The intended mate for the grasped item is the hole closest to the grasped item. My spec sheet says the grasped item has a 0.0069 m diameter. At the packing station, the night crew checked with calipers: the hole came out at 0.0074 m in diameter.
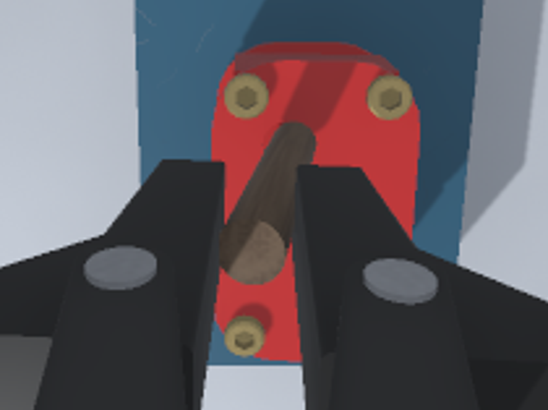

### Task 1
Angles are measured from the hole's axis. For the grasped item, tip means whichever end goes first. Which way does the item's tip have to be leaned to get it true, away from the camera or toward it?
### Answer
Toward
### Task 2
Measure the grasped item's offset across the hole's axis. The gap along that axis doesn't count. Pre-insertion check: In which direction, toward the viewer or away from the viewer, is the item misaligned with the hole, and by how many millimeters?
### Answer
Toward the viewer, 0.7 mm
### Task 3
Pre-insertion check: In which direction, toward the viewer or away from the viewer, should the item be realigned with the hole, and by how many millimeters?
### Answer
Away from the viewer, 0.7 mm
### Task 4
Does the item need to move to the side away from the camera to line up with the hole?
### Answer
Yes
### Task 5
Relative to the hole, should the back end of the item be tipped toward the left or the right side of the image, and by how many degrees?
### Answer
Toward the right side, 10 degrees
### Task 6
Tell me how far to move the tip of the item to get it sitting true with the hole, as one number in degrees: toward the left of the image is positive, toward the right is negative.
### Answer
10°
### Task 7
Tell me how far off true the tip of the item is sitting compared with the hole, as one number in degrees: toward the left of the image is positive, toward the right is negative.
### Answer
-10°
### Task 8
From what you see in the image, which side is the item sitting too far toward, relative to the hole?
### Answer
The right
